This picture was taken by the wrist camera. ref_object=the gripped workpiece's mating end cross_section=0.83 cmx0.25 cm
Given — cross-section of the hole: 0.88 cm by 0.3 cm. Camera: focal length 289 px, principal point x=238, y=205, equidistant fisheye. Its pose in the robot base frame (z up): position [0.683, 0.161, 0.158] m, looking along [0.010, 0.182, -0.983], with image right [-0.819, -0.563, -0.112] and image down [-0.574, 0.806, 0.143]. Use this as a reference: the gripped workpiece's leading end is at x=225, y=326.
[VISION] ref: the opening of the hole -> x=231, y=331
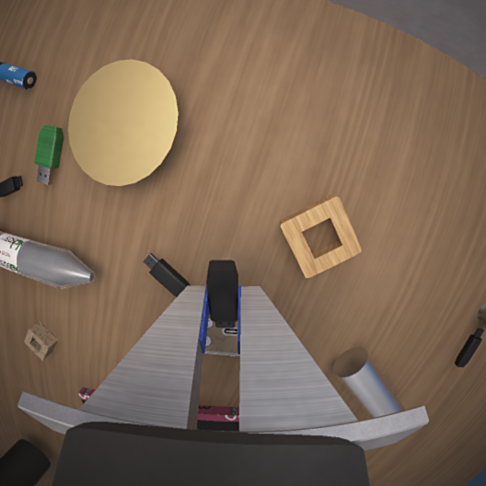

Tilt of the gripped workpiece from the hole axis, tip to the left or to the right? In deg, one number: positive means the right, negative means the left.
-4

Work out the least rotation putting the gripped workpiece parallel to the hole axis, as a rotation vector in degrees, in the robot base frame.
[-25, -16, 1]

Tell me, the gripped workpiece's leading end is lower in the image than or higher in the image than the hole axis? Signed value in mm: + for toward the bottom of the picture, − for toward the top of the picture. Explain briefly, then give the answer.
Tip at x=225, y=326, hole at x=231, y=331
Gap along the axis ≈ 49.0 mm
Pushed straight in, it lands at x=236, y=338
Its miss has a component of 7.0 px toward the bottom of the picture
Scale that way ≈ 1.65 px/mm
Offset = 7.0 / 1.65 = 4.2 mm
So: 4.2

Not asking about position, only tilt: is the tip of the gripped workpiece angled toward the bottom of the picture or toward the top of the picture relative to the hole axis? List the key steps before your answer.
Tip at x=225, y=326
30 mm back along its center line: x=222, y=273
If it were straight, that would be at x=213, y=312
The difference has a component of 41.4 px toward the top of the picture
At about 2.81 px/mm, that's 41.4 / 2.81 = 14.7 mm
Its rear end leans asin(14.7 / 30) = 29° that way, so its tip points toward the bottom of the picture
So: down

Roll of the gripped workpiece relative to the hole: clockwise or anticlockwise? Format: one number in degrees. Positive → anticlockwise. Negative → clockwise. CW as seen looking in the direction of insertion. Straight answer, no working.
5

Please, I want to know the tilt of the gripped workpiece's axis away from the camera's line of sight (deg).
38°

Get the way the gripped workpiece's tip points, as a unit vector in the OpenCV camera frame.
[0.01, 0.88, 0.47]

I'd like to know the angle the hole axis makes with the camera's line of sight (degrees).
10°

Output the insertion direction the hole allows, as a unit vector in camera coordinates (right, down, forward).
[0.09, 0.54, 0.84]
